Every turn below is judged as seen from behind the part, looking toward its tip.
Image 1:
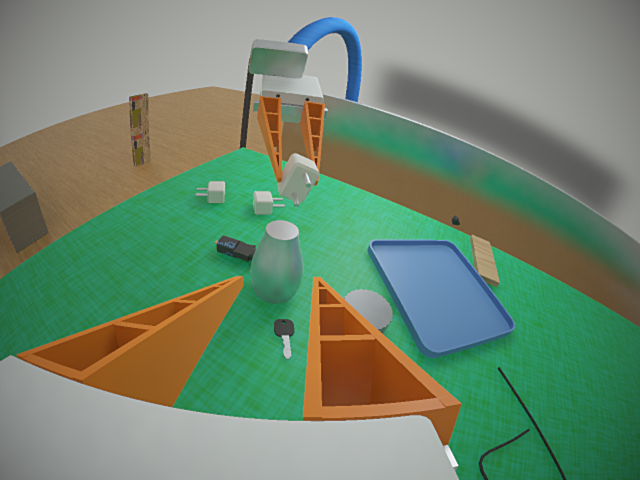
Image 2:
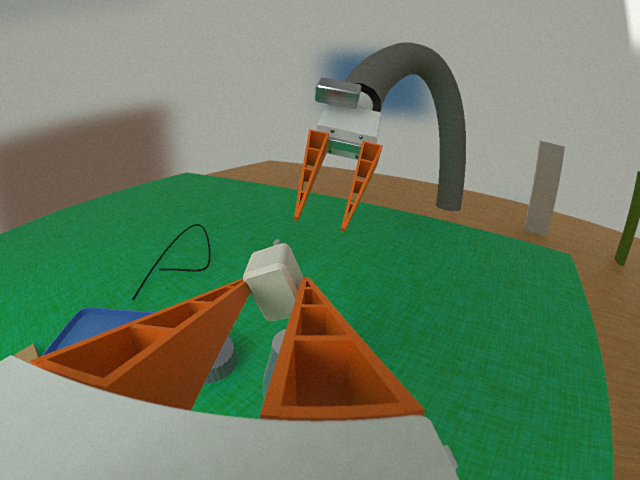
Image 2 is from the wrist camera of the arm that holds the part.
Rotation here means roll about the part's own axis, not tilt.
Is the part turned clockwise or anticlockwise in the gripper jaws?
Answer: Anticlockwise
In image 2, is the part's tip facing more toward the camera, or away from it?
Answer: Away
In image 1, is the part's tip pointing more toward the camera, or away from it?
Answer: Toward
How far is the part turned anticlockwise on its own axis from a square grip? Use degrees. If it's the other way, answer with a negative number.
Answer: +19
